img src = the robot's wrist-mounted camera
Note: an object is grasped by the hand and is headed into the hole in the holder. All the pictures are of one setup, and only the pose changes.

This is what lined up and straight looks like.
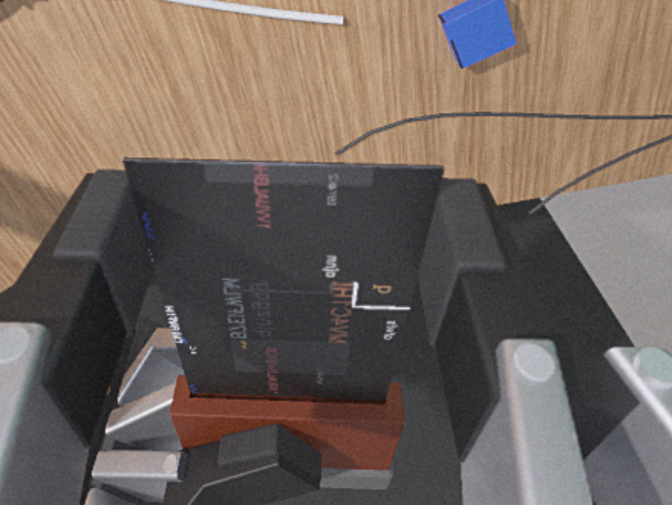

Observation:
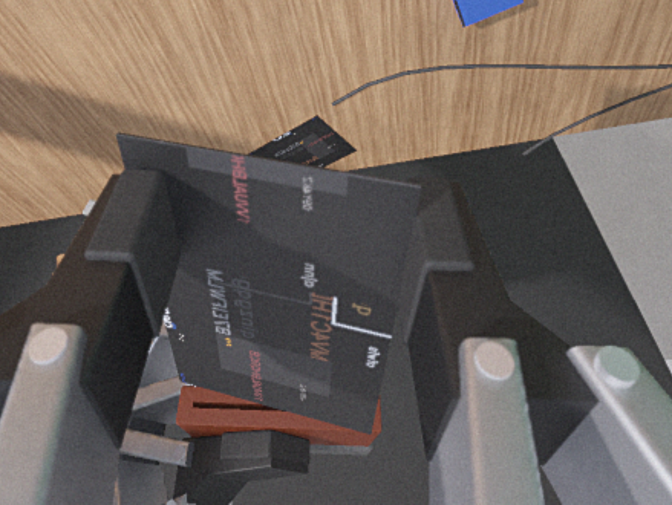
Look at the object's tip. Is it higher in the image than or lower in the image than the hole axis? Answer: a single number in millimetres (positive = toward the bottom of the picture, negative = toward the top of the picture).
4
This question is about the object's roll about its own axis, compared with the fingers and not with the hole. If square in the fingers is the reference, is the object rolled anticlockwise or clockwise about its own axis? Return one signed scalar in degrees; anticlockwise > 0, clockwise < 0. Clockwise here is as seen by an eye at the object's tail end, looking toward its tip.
-13
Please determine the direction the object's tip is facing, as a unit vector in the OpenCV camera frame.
[0.00, 0.81, 0.59]
